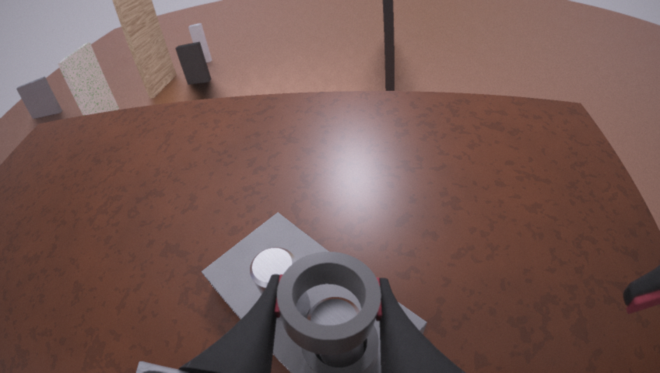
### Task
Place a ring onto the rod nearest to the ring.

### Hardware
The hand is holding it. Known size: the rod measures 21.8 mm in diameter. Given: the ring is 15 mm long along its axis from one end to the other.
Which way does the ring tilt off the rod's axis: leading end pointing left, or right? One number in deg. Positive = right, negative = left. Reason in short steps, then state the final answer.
Leading end at (328, 311)
10 mm back along its center line: (328, 299)
If it were straight, that would be at (325, 300)
The difference has a component of 3.8 px right
At about 2.81 px/mm, that's 3.8 / 2.81 = 1.4 mm
Its tail end leans asin(1.4 / 10) = 8° that way, so its leading end points left
Answer: -8
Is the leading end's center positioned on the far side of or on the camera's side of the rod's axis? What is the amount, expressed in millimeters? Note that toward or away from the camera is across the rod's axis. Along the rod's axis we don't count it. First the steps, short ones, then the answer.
Leading end at (328, 311), rod at (333, 319)
Gap along the axis ≈ 4.3 mm
Pushed straight on, it lands at (329, 316)
Its miss has a component of 3.8 px away from the camera
Scale that way ≈ 2.29 px/mm
Offset = 3.8 / 2.29 = 1.7 mm
Answer: 1.7 mm to the far side
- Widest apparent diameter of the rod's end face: 47 px
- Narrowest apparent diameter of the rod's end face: 42 px
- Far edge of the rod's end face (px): (328, 299)
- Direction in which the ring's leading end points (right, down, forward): [-0.02, 0.75, 0.66]
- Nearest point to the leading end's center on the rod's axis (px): (332, 314)
